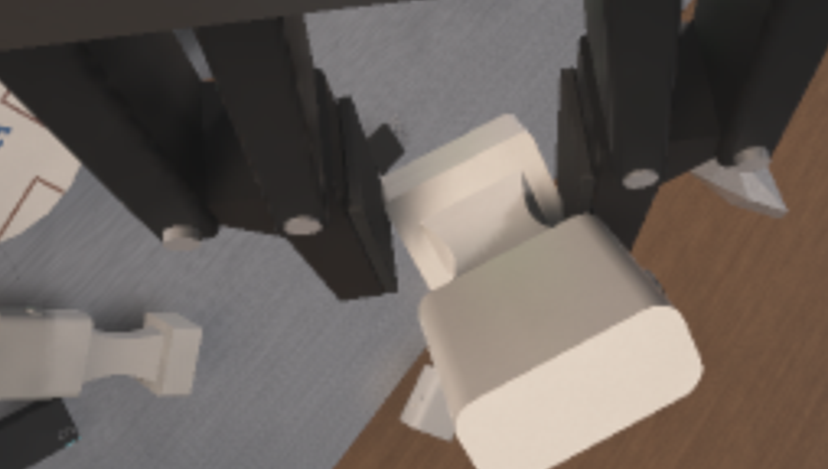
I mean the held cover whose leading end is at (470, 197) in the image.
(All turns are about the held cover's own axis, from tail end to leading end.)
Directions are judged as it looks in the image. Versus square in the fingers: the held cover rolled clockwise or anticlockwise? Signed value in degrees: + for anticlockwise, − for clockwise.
17.7
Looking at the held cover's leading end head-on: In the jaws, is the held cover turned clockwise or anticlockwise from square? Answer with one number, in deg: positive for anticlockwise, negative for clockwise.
-17.7
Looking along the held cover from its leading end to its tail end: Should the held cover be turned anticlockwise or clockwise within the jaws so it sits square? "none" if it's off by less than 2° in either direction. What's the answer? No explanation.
anticlockwise
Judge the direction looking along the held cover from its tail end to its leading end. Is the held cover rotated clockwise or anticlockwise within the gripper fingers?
anticlockwise
